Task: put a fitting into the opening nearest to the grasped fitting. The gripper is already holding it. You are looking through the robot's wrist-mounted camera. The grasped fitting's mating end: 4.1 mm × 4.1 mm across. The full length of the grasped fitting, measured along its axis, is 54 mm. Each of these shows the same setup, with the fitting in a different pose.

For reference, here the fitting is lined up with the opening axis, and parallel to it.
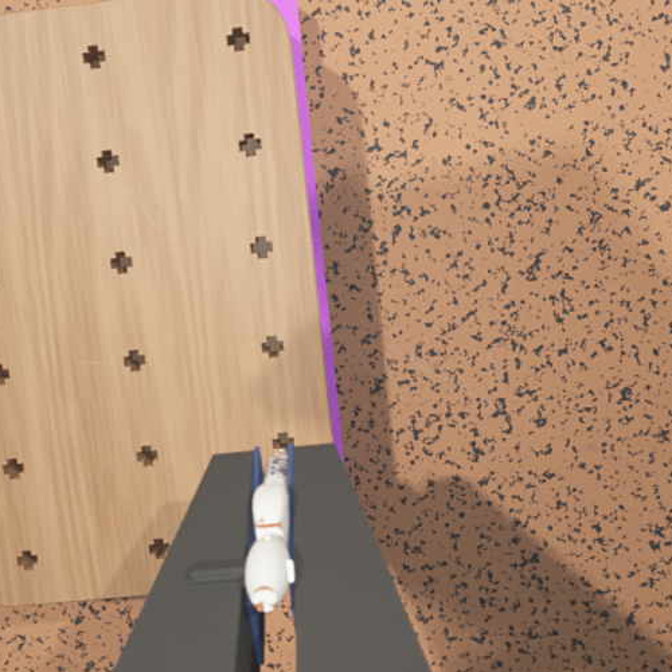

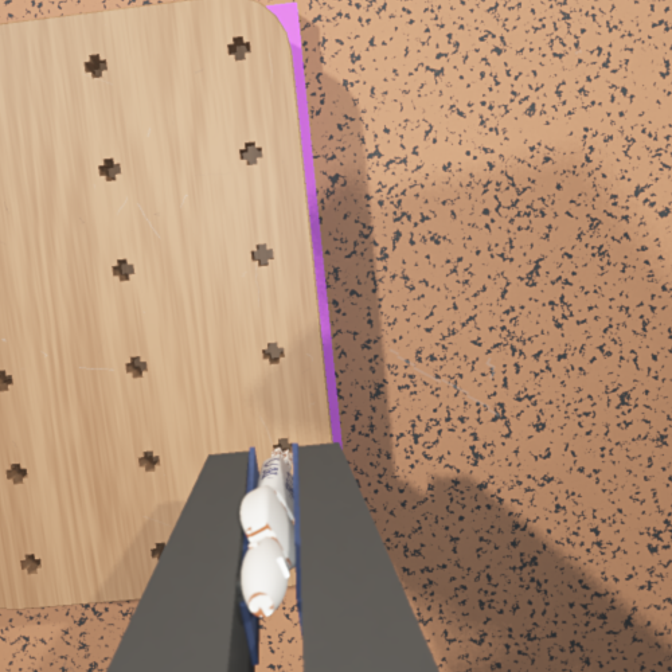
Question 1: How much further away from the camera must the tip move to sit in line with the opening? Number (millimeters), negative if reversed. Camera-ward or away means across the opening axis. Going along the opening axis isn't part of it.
+1.9
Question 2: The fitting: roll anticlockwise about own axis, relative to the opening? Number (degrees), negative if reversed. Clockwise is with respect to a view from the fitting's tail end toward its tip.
+23.2
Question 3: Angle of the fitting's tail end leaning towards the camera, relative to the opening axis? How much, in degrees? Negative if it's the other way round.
-0.6
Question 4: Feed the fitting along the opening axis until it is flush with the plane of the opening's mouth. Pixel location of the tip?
(283, 440)

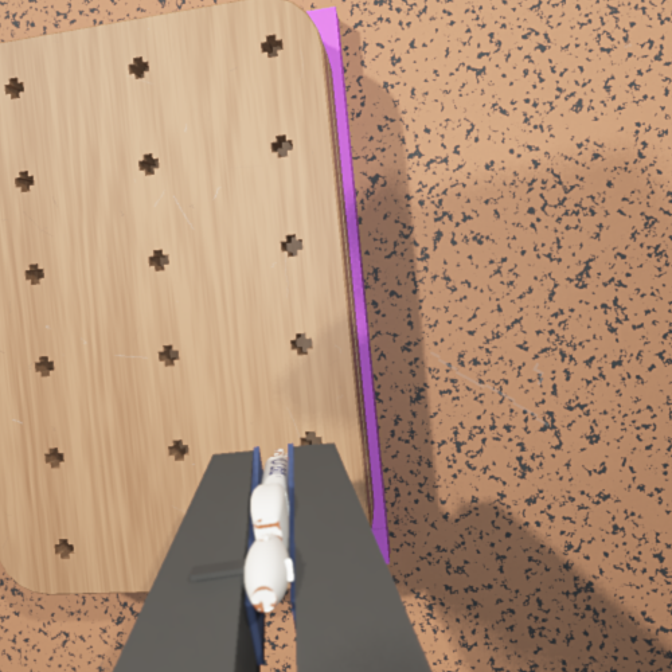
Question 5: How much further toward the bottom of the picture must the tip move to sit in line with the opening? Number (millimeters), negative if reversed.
-1.1
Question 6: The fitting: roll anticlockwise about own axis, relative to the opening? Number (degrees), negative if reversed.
+3.2
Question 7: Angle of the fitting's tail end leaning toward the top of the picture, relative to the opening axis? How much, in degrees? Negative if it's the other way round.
-4.0
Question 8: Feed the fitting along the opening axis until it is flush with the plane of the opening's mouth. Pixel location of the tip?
(289, 446)

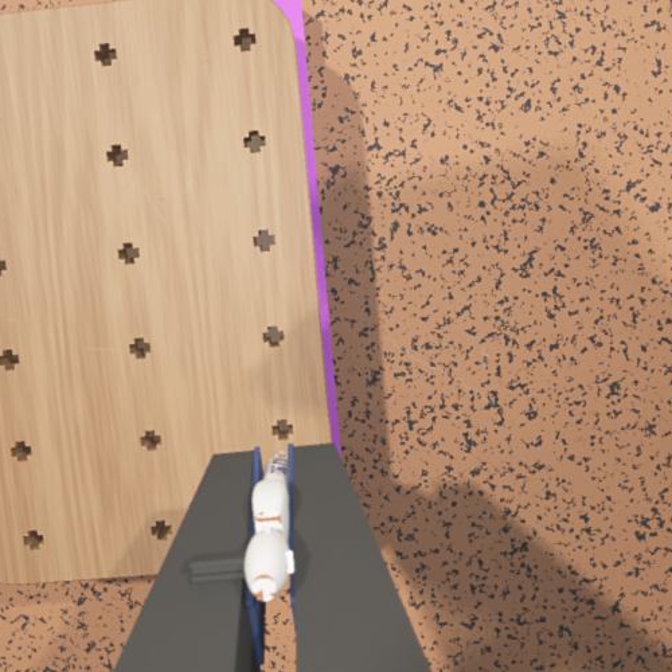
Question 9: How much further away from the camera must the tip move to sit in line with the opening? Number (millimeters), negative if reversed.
-1.7
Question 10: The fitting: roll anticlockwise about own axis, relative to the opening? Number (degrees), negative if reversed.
+0.8
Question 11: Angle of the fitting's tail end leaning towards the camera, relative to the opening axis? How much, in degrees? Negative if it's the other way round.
+2.1
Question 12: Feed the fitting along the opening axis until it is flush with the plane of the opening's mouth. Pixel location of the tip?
(283, 437)

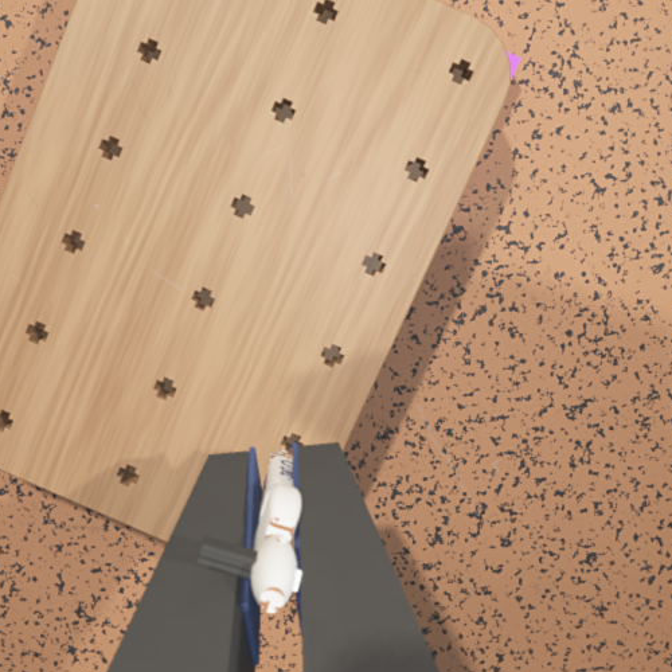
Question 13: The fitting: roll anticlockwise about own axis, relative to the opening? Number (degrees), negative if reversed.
+6.3
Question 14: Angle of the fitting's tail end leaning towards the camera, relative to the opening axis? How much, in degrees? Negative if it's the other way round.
0.0
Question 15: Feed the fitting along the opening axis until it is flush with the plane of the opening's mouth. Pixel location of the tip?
(281, 443)

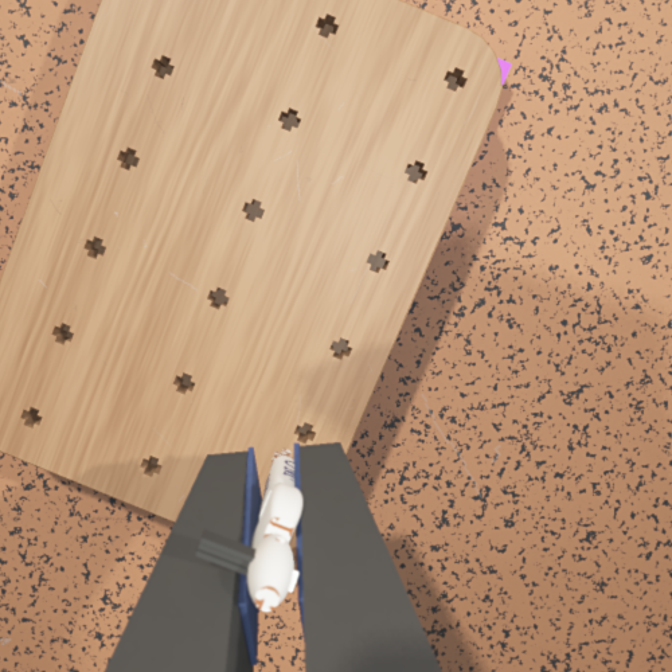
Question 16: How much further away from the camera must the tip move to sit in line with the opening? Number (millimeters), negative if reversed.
+0.3
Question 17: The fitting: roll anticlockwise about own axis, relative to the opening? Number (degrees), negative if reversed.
+1.2
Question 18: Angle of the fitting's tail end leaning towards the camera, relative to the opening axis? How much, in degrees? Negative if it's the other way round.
0.0
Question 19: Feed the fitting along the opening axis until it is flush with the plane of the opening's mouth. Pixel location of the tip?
(286, 430)

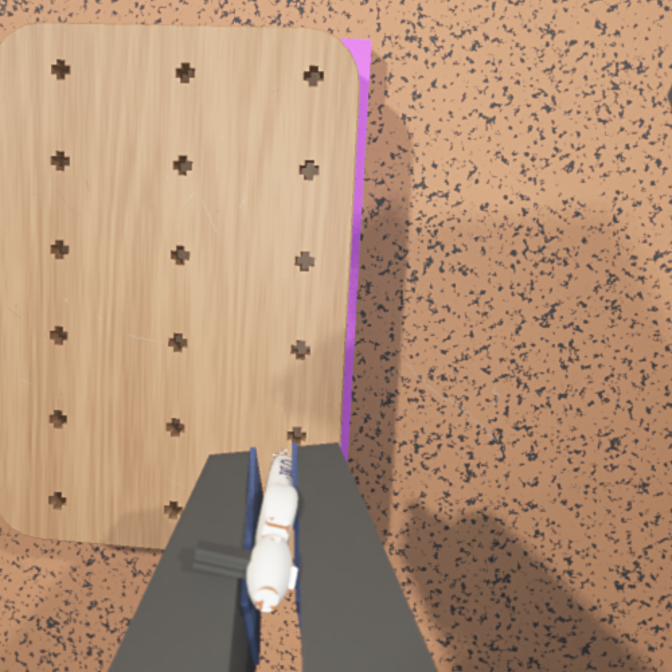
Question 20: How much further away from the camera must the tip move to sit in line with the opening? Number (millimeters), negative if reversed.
+3.6
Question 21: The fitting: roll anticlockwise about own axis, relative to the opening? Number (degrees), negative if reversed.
-9.5
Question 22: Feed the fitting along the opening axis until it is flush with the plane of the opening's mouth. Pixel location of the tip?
(294, 420)

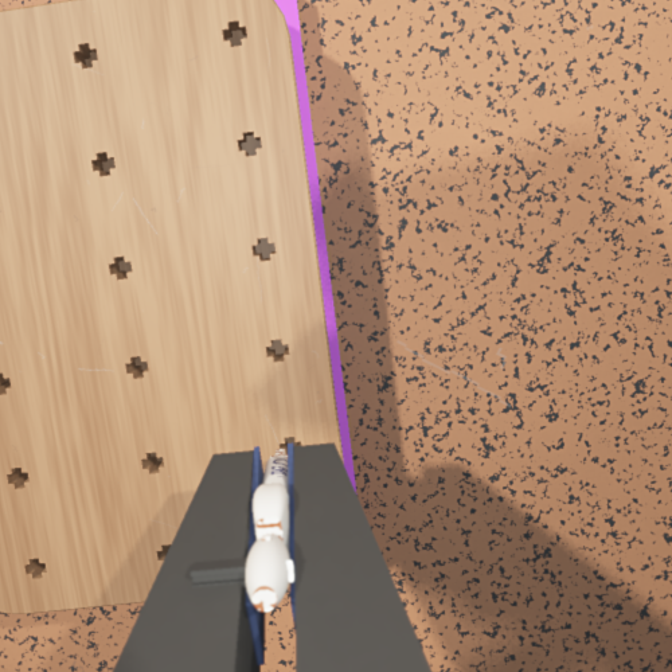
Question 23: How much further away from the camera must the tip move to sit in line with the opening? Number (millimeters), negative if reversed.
+0.3
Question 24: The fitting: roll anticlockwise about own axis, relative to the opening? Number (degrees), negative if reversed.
-1.2
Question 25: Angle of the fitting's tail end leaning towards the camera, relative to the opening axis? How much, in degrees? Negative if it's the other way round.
+2.4
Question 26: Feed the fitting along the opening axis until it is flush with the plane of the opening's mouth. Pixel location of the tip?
(283, 445)
